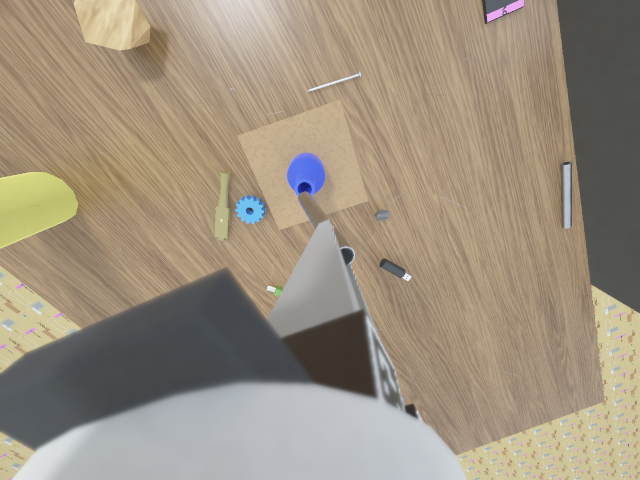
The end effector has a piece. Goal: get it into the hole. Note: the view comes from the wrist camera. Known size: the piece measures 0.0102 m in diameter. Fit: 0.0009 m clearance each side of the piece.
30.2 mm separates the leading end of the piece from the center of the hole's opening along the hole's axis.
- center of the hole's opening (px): [304, 189]
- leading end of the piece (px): [305, 198]
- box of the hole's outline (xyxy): [297, 182, 311, 196]
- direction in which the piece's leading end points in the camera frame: [-0.29, -0.42, 0.86]
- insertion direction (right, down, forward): [-0.07, -0.41, 0.91]
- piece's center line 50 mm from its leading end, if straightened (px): [302, 223]
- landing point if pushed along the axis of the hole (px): [306, 188]
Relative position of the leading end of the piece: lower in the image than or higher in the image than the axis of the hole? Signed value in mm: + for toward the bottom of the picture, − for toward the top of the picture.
-0.6
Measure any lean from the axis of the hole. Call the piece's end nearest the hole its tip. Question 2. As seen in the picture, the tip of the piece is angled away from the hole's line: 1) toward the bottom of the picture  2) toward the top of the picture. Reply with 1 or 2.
2
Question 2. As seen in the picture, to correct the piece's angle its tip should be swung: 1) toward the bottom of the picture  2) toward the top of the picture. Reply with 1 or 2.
1
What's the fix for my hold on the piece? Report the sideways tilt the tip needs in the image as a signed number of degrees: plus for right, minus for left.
13°
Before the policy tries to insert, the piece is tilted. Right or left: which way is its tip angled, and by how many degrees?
Left, 13 degrees
